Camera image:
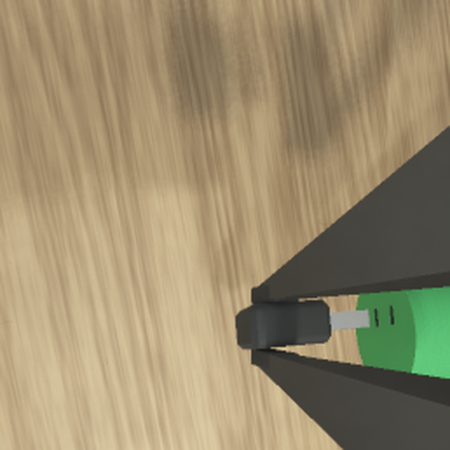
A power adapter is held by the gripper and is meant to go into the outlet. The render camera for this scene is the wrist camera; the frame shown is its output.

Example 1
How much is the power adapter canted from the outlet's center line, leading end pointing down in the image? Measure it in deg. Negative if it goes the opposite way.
0

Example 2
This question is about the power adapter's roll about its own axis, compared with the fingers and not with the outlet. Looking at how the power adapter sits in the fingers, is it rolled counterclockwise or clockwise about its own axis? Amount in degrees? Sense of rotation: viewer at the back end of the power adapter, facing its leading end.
Counterclockwise, 4°
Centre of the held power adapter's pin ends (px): [361, 319]
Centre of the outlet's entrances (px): [383, 316]
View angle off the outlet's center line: 62°
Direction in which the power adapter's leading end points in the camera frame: [0.97, -0.07, 0.23]
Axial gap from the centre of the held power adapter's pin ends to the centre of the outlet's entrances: 10 mm
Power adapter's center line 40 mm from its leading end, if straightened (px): [261, 327]
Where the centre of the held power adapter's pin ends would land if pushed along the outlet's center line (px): [384, 317]
